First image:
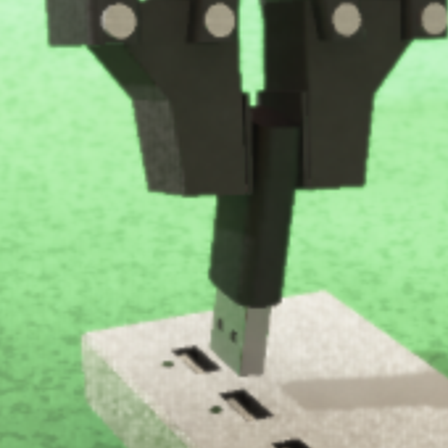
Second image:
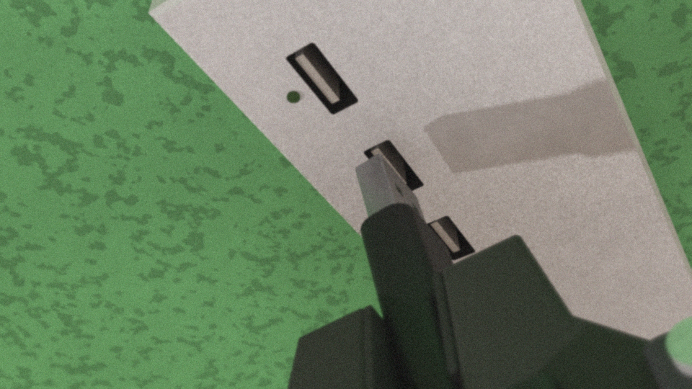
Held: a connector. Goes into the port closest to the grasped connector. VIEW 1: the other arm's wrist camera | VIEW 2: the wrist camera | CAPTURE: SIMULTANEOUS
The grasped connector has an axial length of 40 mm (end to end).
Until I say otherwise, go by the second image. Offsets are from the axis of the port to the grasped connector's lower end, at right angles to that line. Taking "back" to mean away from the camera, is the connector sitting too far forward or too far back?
too far forward
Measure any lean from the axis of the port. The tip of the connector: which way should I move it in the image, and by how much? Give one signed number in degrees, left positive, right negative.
-8°
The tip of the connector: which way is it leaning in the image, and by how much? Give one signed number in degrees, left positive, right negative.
8°
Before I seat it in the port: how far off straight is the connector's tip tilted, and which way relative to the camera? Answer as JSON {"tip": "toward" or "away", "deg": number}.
{"tip": "away", "deg": 2}
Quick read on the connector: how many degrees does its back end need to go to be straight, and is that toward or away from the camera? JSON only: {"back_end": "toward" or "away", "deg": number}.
{"back_end": "away", "deg": 2}
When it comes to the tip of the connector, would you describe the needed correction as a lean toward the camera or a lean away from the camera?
Toward
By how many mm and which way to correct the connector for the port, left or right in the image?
1.5 mm right
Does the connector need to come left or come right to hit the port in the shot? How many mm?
Right, 1.5 mm
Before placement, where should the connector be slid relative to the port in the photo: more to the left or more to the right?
It should be slid more to the right.
